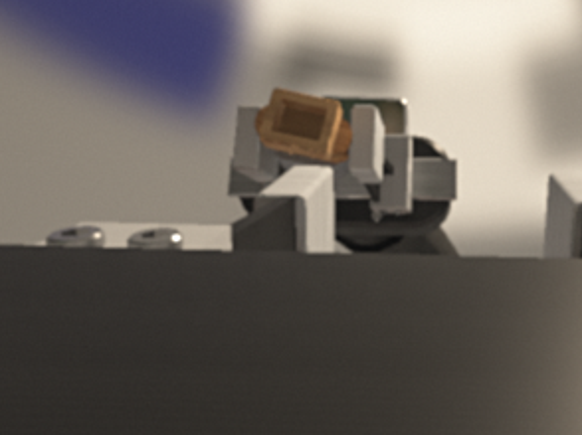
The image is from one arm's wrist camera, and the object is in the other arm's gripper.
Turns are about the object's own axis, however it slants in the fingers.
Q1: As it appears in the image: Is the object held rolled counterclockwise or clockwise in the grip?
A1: Clockwise
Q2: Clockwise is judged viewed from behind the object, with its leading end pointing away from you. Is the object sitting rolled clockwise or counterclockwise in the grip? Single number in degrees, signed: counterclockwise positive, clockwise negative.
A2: 11
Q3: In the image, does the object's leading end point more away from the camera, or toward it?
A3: Toward
